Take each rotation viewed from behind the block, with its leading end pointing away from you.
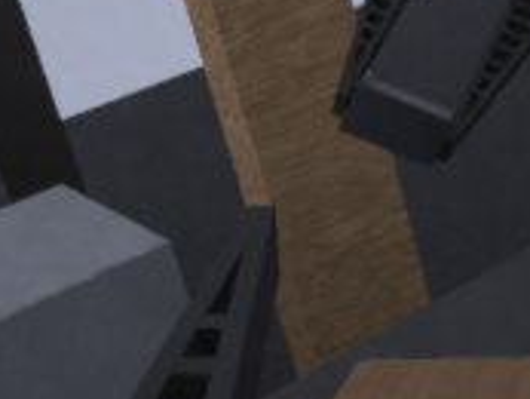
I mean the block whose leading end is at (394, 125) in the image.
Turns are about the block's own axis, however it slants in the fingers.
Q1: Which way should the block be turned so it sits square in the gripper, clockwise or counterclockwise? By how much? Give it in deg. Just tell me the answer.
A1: 0.0°
